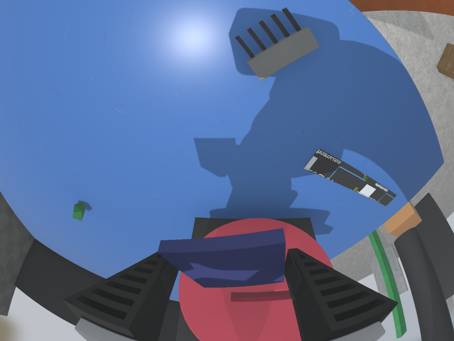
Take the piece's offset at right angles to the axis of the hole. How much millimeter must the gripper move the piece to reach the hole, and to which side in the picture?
18 mm to the right
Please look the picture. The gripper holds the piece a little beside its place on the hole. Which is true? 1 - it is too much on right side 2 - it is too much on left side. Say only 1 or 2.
2
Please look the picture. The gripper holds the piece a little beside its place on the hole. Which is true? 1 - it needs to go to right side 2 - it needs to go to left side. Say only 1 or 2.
1
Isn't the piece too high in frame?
Yes
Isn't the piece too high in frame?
Yes
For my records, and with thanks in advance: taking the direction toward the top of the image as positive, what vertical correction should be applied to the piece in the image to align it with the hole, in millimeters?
-5 mm
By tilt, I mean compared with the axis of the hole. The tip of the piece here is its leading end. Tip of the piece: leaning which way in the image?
Right
